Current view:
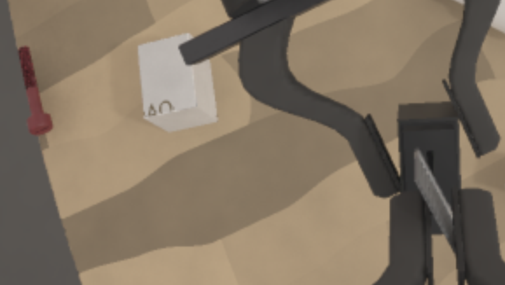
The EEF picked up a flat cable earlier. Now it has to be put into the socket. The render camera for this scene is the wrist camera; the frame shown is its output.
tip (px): (432, 178)
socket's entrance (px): (431, 184)
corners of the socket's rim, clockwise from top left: (426, 152), (432, 151), (435, 215), (429, 215)
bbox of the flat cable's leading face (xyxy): [414, 147, 450, 209]
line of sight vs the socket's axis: 20°
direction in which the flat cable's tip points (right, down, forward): [0.07, 0.00, 1.00]
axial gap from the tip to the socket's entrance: 9.2 mm
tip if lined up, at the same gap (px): (432, 197)
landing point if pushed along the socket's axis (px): (431, 166)
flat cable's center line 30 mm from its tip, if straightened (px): (436, 232)
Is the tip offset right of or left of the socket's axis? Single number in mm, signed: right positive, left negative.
0.4
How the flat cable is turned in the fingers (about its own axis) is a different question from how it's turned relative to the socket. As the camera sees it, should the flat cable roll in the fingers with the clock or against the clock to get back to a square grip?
with the clock
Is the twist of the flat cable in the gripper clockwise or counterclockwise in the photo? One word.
counterclockwise
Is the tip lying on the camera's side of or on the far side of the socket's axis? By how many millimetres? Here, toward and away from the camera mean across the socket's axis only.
camera's side, 4.5 mm
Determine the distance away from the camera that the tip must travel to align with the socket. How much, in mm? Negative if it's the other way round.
4.5
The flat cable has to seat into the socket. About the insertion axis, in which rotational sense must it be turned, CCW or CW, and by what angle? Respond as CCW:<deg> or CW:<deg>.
CW:25
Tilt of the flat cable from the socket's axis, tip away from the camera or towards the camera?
away
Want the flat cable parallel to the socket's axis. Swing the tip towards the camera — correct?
yes
